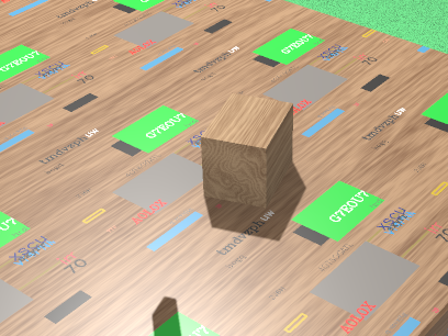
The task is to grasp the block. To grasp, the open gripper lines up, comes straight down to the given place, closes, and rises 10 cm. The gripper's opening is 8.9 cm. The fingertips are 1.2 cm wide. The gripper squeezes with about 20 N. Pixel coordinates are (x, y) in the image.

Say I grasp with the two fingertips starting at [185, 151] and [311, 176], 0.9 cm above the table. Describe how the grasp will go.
It's held firmly, and lifts cleanly.
